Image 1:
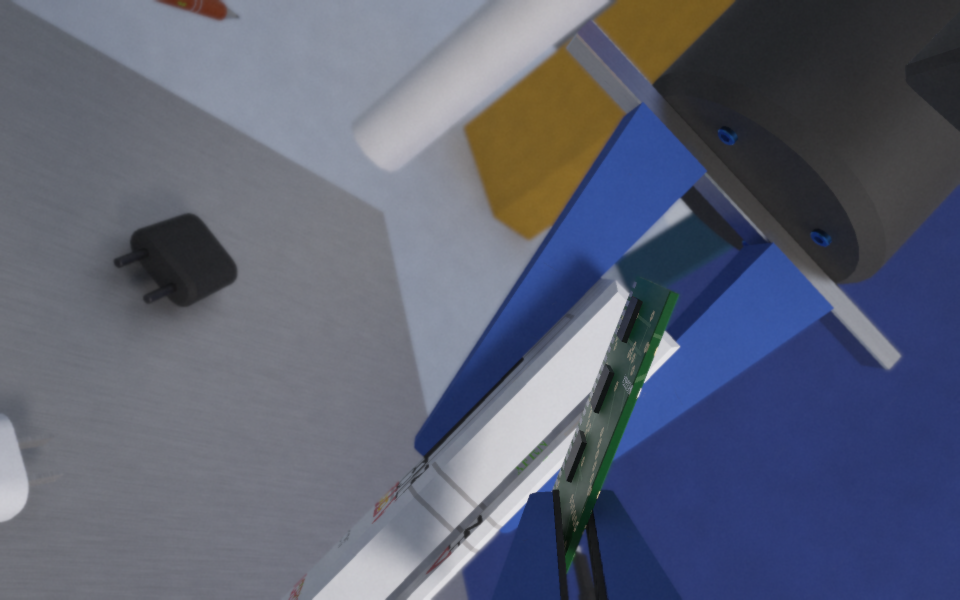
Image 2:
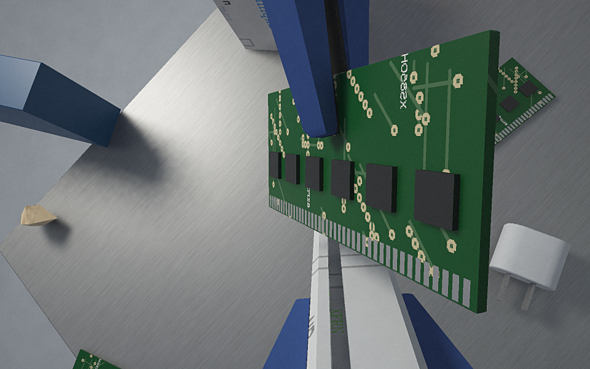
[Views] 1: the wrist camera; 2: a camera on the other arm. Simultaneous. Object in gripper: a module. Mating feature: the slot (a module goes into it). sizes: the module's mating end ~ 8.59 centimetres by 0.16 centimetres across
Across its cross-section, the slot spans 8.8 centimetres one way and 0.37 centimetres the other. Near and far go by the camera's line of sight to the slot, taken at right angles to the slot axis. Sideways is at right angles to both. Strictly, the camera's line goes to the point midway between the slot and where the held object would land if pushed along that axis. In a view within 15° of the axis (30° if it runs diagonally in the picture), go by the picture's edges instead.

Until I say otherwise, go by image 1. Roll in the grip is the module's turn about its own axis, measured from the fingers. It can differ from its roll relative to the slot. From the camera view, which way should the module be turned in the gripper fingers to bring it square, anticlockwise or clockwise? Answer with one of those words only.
anticlockwise

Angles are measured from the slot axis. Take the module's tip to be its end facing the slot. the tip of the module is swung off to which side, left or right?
right

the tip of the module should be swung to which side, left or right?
left

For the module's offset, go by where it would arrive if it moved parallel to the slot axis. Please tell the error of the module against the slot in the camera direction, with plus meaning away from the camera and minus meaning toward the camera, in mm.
-5 mm

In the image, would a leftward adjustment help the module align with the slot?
Yes

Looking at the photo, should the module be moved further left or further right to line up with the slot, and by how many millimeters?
Further left, 16 mm

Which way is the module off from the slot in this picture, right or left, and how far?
Right, 16 mm

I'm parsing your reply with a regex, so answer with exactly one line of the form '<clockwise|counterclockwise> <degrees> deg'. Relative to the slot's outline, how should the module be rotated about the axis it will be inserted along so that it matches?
clockwise 25 deg

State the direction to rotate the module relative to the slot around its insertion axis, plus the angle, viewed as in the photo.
clockwise, 25°
